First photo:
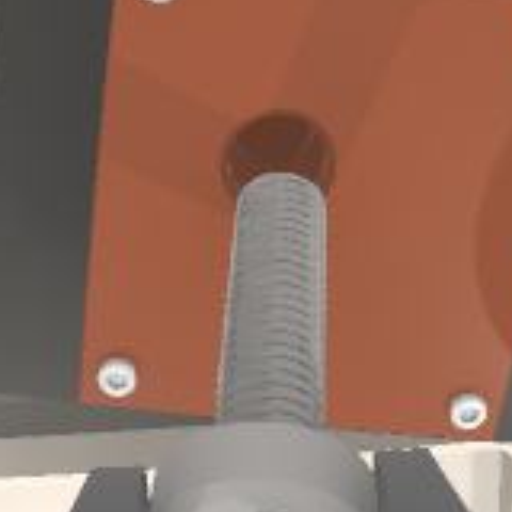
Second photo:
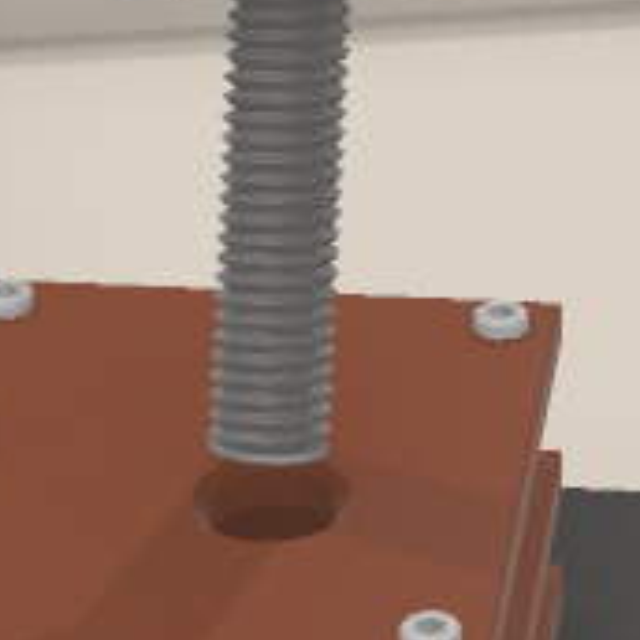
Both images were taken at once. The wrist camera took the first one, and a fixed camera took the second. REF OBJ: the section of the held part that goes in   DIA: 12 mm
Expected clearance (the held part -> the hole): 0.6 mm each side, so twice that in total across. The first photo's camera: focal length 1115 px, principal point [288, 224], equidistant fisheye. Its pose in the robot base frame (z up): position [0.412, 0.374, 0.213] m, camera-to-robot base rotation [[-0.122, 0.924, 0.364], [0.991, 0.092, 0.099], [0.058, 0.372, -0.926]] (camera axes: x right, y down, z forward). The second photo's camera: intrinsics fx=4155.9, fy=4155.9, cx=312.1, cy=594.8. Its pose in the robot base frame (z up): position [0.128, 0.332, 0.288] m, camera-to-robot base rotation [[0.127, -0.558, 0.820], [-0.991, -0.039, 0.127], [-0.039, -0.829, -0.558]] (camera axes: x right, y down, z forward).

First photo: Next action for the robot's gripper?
Tilt the held part's tail end 7.4° to the right and 17.2° toward the viewer, pivoting on its tip. Move the held part 4.9 mm toward the viewer. Then push it straight in.
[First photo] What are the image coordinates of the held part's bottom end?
[281, 205]
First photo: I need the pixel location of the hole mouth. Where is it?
[278, 164]
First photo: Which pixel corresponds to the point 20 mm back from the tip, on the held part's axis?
[275, 312]
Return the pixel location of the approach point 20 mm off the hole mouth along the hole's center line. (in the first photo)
[286, 220]
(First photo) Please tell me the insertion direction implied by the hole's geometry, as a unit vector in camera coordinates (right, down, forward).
[-0.06, -0.37, 0.93]
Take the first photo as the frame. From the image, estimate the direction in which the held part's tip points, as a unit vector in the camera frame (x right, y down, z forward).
[0.03, -0.64, 0.77]
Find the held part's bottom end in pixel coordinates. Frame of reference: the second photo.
[268, 450]
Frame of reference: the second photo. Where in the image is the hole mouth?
[271, 497]
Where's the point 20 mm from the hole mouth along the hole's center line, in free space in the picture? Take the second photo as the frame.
[262, 316]
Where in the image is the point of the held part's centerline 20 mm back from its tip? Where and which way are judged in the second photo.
[278, 247]
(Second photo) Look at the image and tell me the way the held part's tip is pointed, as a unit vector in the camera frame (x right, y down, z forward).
[-0.05, 0.96, 0.28]
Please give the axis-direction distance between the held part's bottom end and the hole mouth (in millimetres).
2.2
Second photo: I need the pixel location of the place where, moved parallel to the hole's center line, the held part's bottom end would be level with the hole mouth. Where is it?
[269, 470]
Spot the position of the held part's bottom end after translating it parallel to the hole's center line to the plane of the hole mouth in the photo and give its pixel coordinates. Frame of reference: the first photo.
[280, 199]
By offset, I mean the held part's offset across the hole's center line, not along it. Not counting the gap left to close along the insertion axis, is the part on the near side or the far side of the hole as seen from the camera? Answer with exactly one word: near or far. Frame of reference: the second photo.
far
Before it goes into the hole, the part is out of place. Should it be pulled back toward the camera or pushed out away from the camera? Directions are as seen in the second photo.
Pulled back
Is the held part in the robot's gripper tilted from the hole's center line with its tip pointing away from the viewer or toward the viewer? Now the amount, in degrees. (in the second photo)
17.8° toward
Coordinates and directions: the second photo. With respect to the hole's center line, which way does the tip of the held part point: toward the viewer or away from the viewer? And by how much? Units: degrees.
17.8° toward
